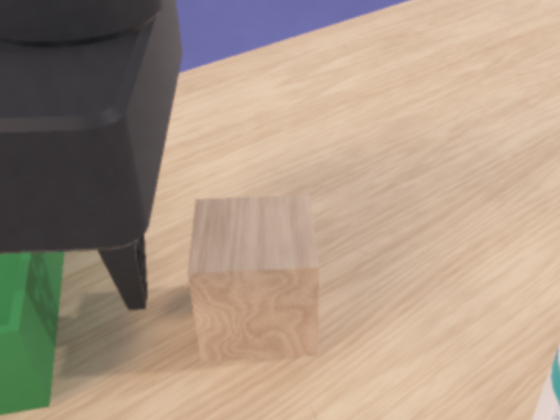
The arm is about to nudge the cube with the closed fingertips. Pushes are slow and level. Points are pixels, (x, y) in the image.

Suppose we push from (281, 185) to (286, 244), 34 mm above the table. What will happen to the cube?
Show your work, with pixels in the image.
In the image, it goes mostly down.
The center of mass is at (256, 276). Projected to the push's height, it's at (255, 264).
The push's line passes right of the center of mass.
Pushing down, right of the center of mass, turns it clockwise.
Answer: It slides, and turns clockwise by about 15° (seen from above).
